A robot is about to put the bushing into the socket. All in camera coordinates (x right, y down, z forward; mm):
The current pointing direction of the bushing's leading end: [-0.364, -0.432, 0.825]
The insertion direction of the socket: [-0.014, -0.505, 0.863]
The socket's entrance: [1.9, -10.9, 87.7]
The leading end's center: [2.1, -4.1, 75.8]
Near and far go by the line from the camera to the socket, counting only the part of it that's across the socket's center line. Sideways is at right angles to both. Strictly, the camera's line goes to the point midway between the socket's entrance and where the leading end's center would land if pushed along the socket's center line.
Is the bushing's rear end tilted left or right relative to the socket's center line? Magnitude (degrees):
right, 21 degrees
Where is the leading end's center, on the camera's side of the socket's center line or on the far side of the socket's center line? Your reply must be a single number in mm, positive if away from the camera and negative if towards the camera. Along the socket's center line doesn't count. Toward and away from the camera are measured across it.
0
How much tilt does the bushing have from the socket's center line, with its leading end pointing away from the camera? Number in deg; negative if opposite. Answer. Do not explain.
1
